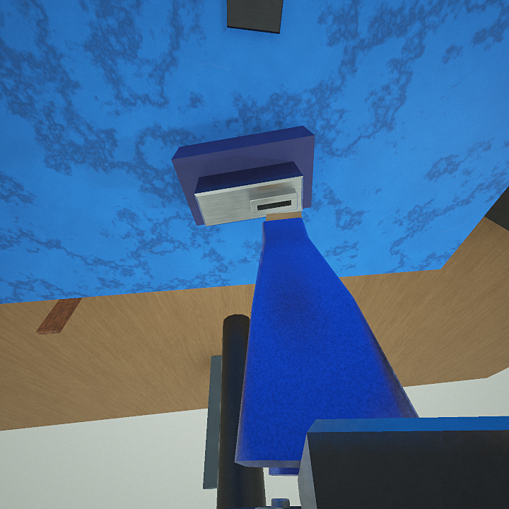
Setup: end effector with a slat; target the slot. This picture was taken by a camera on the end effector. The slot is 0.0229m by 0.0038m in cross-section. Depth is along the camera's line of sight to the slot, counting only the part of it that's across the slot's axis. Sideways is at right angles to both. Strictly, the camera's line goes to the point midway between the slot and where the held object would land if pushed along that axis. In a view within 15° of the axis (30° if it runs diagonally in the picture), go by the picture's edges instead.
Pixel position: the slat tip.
(283, 214)
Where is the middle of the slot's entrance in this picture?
(274, 205)
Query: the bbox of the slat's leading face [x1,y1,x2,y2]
[266, 211, 301, 216]
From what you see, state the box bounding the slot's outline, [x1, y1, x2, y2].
[257, 200, 291, 210]
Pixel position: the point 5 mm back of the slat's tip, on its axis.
(283, 218)
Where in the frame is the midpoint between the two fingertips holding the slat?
(283, 238)
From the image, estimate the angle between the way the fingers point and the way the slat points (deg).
7°
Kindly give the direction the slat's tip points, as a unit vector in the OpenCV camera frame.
[0.11, -0.62, 0.78]
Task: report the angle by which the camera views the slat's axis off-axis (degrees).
28°
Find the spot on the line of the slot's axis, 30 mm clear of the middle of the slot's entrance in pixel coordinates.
(282, 231)
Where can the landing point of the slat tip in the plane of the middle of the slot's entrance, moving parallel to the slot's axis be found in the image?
(280, 204)
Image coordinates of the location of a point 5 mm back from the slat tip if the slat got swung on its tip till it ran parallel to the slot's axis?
(285, 218)
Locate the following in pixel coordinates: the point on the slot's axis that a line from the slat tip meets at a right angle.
(277, 215)
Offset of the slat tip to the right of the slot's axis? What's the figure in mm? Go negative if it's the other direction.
4
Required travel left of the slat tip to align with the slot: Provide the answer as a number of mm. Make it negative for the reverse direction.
4
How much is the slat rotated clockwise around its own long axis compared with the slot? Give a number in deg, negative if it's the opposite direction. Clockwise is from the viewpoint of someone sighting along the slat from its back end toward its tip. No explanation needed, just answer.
0
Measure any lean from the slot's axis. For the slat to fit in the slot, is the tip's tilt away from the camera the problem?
Yes
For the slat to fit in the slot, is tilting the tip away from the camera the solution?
No
